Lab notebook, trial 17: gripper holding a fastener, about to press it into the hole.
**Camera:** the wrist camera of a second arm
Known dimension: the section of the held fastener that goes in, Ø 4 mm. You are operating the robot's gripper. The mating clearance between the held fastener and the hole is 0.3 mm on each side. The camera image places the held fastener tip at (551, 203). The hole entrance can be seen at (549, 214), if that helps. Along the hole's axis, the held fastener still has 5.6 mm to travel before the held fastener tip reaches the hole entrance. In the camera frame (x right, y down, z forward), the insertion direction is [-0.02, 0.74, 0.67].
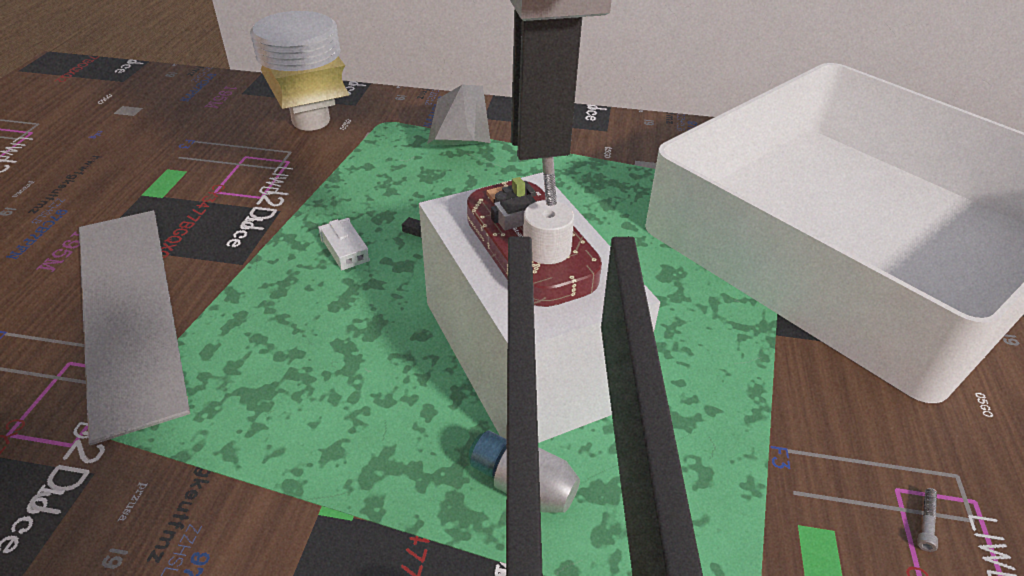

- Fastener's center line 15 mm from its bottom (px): (548, 164)
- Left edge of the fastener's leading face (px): (545, 203)
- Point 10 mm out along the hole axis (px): (550, 190)
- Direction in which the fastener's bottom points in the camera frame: [0.10, 0.81, 0.58]
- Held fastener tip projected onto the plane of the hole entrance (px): (550, 216)
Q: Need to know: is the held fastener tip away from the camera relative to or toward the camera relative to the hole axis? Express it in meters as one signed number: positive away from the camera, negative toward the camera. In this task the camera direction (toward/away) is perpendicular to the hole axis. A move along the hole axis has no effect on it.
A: -0.0015
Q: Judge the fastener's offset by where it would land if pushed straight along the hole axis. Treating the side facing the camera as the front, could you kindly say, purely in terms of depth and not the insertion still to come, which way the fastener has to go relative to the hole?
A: Toward the back
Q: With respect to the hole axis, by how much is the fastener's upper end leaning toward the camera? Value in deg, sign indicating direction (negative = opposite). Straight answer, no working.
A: -6
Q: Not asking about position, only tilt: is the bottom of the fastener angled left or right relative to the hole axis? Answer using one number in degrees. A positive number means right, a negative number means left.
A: 7
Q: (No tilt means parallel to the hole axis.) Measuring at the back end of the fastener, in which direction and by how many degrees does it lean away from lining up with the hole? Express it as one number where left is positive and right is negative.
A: +7°
